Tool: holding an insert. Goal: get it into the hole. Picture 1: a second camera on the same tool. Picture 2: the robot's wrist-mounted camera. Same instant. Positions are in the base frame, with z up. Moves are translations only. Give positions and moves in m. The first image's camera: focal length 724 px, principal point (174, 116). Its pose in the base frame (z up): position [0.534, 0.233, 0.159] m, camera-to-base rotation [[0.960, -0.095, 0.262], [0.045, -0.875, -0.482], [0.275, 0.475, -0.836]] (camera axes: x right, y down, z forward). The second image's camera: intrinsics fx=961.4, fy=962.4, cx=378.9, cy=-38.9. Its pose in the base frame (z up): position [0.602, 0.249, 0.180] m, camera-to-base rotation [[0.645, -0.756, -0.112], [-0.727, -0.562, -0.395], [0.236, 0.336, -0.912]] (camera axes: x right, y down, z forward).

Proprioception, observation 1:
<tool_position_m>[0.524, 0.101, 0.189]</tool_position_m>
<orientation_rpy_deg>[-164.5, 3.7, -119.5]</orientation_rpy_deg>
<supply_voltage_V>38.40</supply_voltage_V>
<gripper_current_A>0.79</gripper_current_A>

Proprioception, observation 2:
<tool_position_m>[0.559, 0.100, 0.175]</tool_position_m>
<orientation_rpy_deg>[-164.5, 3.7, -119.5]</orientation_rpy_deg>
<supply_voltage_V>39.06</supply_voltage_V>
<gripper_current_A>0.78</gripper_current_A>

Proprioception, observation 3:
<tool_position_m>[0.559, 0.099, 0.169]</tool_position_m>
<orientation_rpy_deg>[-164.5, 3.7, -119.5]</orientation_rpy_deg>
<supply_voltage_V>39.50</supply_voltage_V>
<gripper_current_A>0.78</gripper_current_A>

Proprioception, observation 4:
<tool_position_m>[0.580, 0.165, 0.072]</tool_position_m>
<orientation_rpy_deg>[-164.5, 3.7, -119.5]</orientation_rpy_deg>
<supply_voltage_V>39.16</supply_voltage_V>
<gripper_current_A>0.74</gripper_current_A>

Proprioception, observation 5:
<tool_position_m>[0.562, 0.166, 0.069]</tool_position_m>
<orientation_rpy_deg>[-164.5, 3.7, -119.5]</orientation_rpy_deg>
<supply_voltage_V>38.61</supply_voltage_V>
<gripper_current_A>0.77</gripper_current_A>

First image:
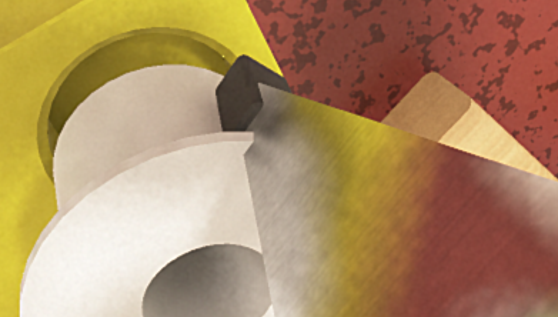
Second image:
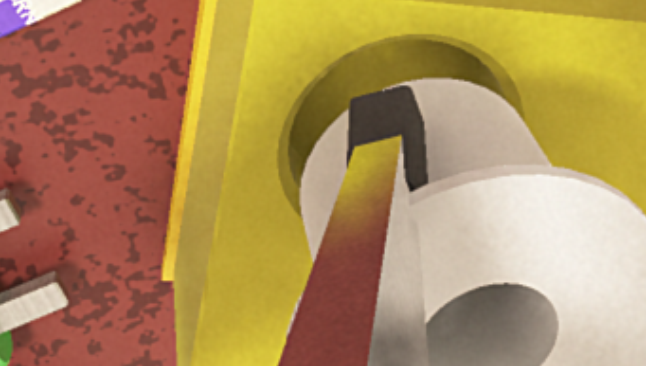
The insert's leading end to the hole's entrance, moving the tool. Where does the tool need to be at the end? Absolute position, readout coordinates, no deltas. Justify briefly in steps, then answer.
Now at [0.562, 0.166, 0.069]
Move by [0.001, 0.000, -0.010]
x: 0.562 + 0.001 = 0.563
y: 0.166 + 0.000 = 0.166
z: 0.069 - 0.010 = 0.059
Answer: [0.563, 0.166, 0.059]

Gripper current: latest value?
0.77 A

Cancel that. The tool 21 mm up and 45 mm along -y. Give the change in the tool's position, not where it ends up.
[0.000, -0.045, 0.021]
